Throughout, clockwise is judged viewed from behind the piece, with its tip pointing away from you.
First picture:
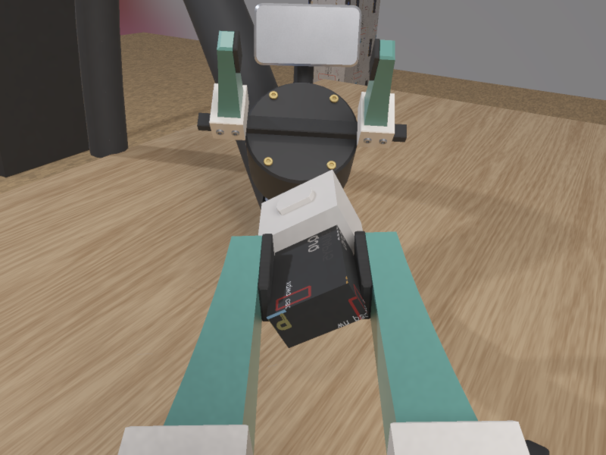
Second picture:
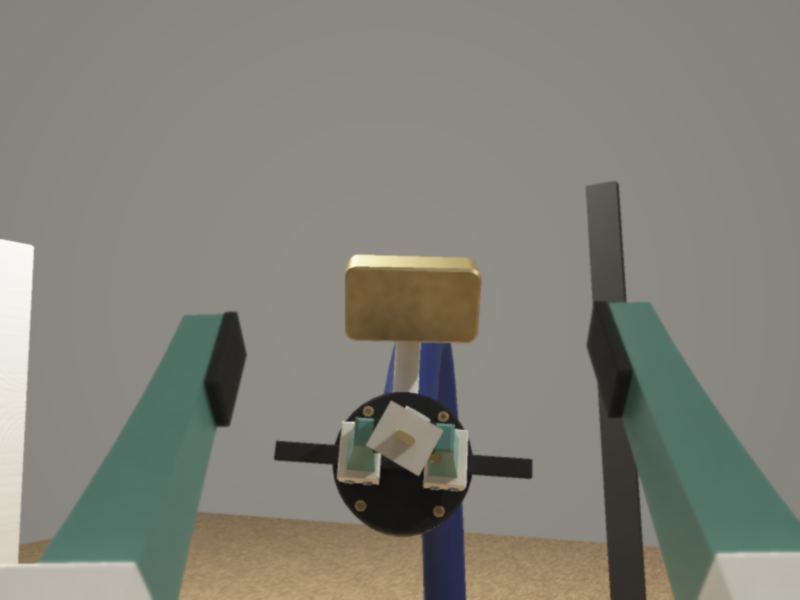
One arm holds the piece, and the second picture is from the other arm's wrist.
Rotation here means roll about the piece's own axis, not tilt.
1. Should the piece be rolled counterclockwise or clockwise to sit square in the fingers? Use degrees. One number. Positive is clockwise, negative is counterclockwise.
26

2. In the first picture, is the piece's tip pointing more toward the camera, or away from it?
away
